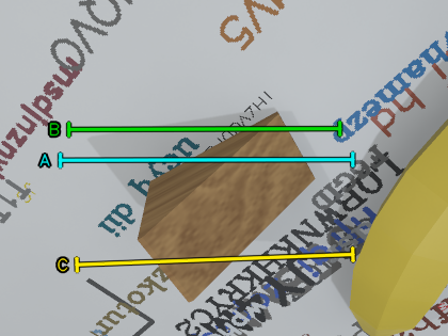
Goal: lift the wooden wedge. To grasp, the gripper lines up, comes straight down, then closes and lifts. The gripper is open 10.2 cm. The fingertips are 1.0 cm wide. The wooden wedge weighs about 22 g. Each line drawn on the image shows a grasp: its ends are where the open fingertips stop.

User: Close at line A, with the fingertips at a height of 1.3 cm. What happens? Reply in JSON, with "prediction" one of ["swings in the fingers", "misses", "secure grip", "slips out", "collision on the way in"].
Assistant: {"prediction": "slips out"}
